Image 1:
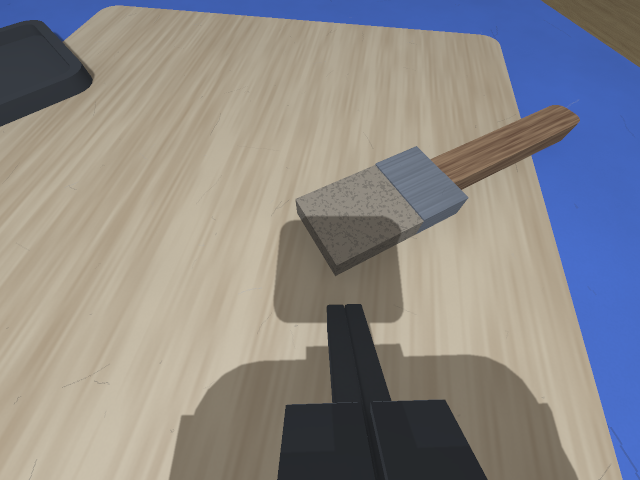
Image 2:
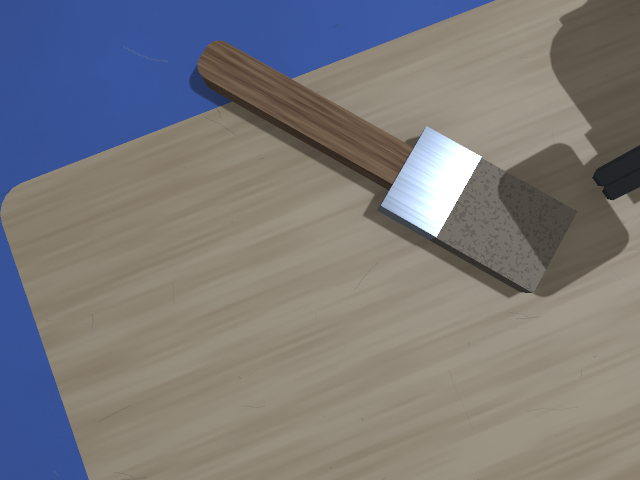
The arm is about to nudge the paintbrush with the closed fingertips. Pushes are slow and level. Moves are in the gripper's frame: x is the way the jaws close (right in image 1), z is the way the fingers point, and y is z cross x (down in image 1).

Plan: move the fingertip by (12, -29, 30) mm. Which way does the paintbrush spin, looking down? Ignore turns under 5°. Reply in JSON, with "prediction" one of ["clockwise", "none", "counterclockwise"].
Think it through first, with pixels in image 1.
The push goes from (343, 315) to (362, 224).
In image 1, it goes mostly up.
The center of mass is at (435, 179).
The push's line passes left of the center of mass.
Pushing up, left of the center of mass, turns it clockwise.
Answer: {"prediction": "clockwise"}
